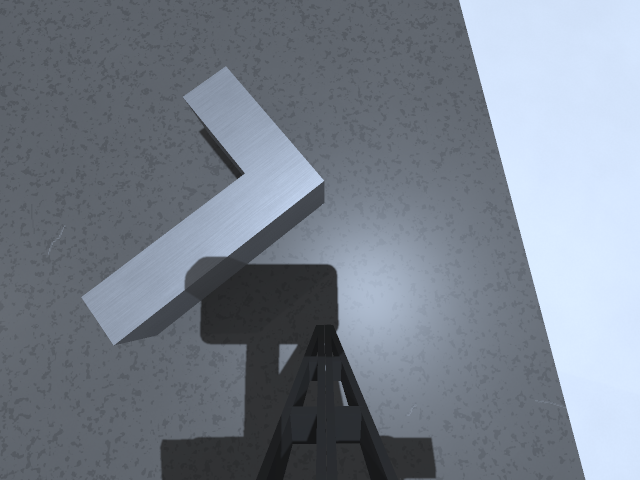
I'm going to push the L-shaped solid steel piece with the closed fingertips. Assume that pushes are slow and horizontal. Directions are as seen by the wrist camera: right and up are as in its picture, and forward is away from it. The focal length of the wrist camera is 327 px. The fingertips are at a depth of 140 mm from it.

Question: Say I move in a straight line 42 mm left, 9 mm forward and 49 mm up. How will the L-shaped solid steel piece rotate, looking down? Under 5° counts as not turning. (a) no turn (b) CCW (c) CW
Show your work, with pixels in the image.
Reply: The push goes from (324, 330) to (232, 217).
In the image, it goes mostly up.
The center of mass is at (226, 209).
The push's line passes through the center of mass.
Pushing up, through the center of mass, slides it with almost no turn.
Answer: a

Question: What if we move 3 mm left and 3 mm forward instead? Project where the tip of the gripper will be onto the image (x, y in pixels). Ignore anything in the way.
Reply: (316, 328)

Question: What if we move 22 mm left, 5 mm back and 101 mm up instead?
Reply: (272, 88)
